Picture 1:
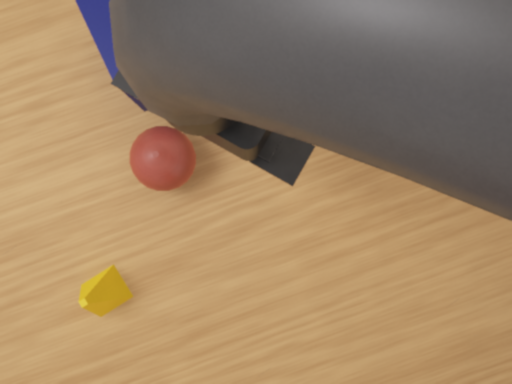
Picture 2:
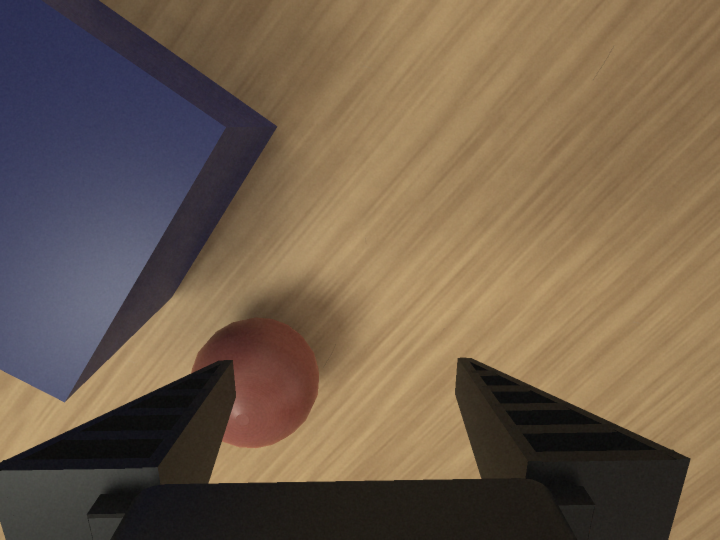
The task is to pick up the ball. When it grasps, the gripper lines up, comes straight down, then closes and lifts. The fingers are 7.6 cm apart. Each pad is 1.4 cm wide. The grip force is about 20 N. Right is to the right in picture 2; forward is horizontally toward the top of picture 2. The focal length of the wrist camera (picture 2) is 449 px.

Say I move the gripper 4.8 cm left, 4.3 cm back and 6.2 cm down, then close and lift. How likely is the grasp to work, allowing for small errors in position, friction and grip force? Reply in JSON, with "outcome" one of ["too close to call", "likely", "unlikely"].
{"outcome": "likely"}

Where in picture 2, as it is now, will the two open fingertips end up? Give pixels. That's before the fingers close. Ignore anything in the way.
(174, 388) and (327, 386)
